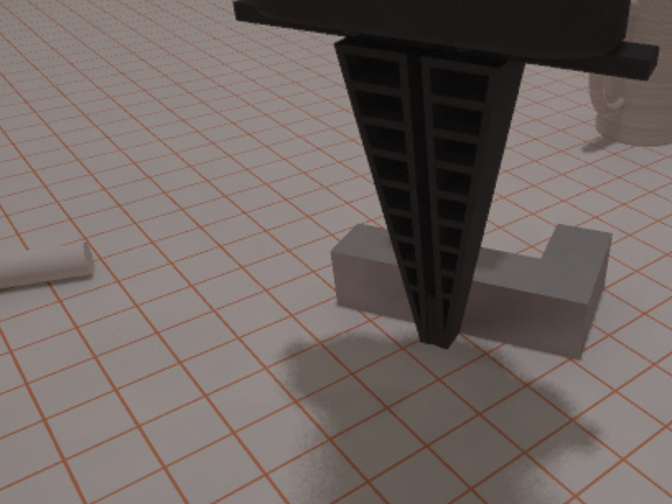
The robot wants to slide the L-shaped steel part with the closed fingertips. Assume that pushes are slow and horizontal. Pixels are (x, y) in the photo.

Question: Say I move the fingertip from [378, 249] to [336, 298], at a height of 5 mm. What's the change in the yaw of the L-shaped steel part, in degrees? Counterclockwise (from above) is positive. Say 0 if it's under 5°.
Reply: 23
